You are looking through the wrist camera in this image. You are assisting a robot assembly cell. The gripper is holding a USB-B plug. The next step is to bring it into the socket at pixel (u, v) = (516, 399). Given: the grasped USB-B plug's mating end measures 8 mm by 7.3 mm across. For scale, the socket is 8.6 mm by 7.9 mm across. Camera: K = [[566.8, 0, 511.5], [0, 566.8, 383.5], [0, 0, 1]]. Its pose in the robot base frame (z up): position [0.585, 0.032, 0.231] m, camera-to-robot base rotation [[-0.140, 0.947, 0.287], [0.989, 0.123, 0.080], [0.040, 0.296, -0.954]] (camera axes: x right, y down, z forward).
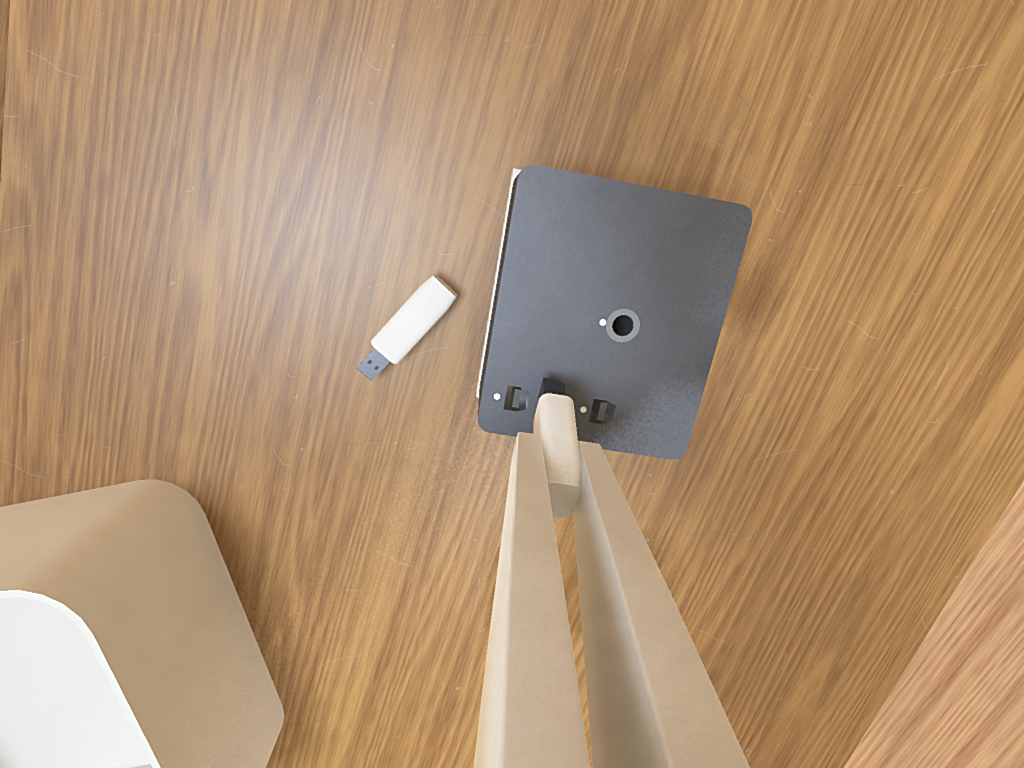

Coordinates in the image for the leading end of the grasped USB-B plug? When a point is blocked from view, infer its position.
[551, 388]

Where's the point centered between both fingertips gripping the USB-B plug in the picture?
[555, 449]

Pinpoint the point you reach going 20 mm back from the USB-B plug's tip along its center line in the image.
[554, 428]

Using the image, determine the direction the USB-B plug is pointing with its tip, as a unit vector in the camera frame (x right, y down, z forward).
[0.02, -0.58, 0.82]

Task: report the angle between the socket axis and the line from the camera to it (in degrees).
19°

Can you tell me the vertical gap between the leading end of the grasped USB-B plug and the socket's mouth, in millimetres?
4.4 mm

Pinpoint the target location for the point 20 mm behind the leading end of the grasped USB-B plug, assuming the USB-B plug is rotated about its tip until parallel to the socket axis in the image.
[558, 409]

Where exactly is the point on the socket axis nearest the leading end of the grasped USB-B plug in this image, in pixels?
[517, 403]

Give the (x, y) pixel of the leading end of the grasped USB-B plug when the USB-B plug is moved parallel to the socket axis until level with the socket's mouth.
[550, 384]

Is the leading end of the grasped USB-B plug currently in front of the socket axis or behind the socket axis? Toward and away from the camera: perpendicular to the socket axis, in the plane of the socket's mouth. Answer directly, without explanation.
In front

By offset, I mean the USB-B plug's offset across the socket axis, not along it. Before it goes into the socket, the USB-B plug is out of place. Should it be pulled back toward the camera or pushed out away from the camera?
Pushed out

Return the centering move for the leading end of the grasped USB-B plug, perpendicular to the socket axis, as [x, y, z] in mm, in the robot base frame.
[6.5, -10.2, 0.0]

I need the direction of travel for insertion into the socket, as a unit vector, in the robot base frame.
[0.00, 0.00, -1.00]

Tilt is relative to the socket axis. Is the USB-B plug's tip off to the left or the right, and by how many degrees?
The right, 7°

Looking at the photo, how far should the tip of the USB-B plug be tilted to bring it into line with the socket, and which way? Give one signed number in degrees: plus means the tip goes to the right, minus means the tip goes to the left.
-7°

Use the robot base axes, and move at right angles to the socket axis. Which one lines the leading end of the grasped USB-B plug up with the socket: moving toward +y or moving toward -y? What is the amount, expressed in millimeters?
-y, 10.2 mm

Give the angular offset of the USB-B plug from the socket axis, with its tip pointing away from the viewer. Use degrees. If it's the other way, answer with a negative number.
-17
